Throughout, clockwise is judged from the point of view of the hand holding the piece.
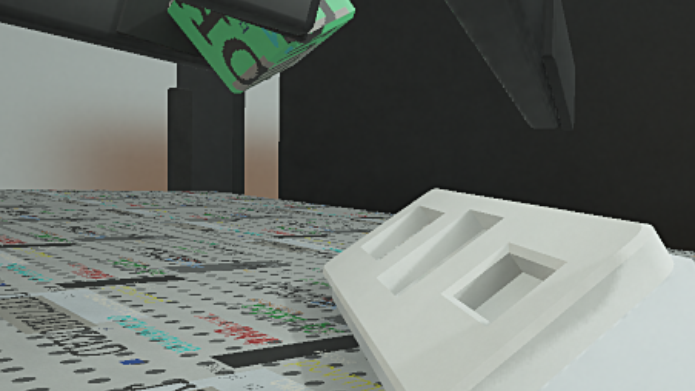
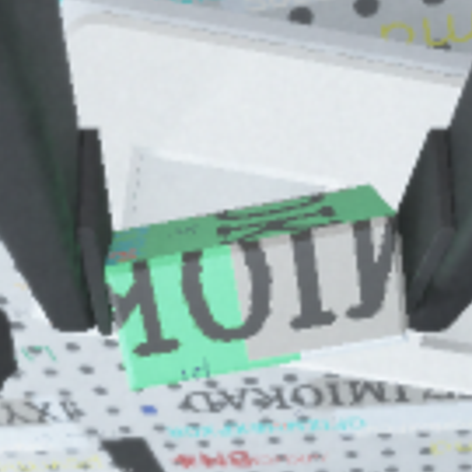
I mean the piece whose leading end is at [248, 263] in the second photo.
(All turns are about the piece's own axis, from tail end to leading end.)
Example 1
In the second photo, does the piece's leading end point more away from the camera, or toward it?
away
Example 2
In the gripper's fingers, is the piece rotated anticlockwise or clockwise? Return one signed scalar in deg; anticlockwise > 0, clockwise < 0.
10
